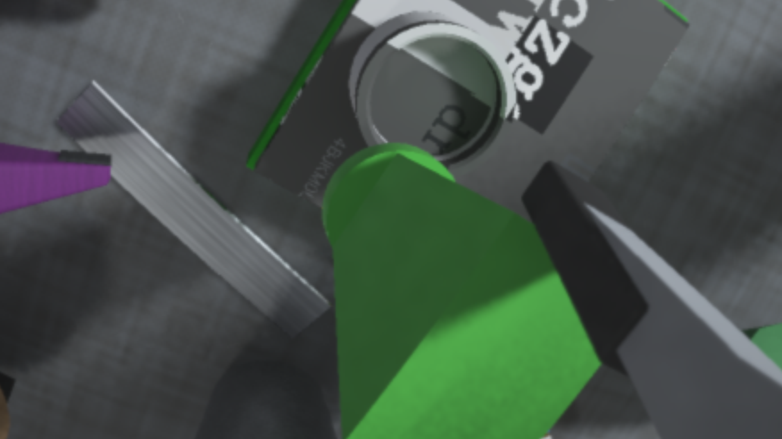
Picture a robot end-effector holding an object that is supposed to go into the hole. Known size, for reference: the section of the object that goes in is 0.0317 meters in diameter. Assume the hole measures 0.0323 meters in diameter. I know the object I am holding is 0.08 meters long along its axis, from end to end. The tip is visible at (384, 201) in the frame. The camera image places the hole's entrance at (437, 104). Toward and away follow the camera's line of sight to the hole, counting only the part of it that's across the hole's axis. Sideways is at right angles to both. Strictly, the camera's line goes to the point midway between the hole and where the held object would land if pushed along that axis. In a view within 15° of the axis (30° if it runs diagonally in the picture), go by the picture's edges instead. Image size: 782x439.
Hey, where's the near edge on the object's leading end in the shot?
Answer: (359, 154)

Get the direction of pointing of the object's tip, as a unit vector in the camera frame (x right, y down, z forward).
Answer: [-0.18, -0.21, 0.96]

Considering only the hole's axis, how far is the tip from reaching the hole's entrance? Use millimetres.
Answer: 4 mm

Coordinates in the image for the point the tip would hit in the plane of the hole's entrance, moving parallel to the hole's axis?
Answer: (382, 195)

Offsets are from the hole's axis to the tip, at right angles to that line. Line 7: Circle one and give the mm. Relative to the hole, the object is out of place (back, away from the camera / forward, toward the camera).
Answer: Back, away from the camera, 15 mm

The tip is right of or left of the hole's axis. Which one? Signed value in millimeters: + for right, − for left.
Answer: -22

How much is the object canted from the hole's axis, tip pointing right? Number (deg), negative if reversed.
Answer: -5.9

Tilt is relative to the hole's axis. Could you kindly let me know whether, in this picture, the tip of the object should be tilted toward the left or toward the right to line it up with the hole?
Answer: The tip should be tilted toward the right.
